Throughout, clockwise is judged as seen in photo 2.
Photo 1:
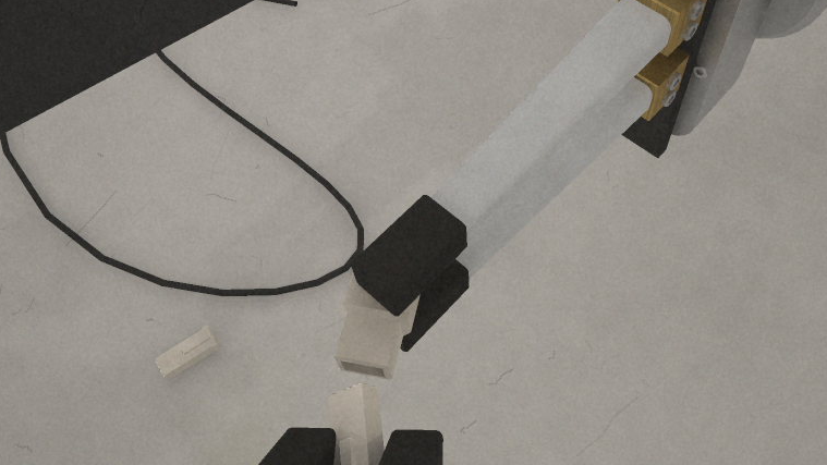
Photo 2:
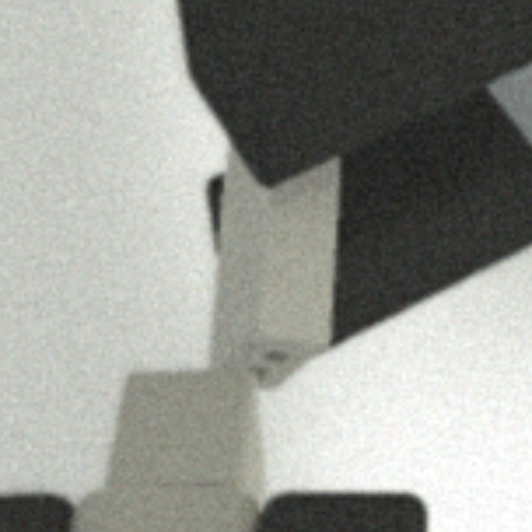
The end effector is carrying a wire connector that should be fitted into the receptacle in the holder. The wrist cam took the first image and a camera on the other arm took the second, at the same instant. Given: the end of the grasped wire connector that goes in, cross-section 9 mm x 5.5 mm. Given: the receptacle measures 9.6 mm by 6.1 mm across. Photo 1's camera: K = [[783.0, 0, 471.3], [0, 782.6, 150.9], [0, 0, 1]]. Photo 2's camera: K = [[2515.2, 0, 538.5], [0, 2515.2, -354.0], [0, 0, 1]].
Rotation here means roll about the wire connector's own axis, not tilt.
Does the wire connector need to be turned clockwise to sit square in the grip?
No
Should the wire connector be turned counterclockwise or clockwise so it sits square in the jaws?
Counterclockwise
